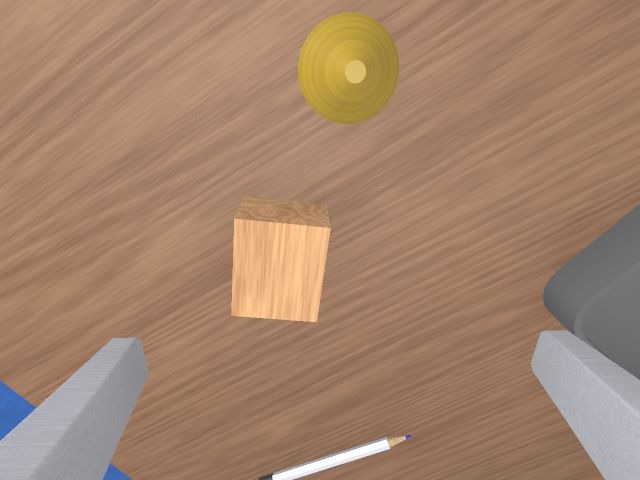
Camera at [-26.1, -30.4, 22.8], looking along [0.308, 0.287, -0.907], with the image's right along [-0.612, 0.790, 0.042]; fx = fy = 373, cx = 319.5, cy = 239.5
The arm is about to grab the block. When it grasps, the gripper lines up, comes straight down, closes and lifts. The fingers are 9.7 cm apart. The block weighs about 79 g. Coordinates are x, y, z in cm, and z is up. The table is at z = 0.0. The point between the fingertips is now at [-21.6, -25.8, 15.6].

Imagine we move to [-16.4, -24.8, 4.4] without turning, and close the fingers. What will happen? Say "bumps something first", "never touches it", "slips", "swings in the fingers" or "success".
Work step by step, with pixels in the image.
Open fingertips: [193, 282] and [364, 281]
Their height above the table: 4.4 cm
Way in: clear.
Between the pads: nothing. They close 0.5 cm short of it.
Answer: never touches it

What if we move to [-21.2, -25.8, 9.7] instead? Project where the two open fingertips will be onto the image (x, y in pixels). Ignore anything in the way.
[198, 254] and [445, 252]

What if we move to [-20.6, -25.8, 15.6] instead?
[126, 380] and [506, 372]

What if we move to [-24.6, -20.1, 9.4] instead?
[363, 266] and [592, 264]

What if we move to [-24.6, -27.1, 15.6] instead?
[156, 235] and [608, 233]

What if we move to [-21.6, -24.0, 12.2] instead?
[232, 308] and [511, 304]
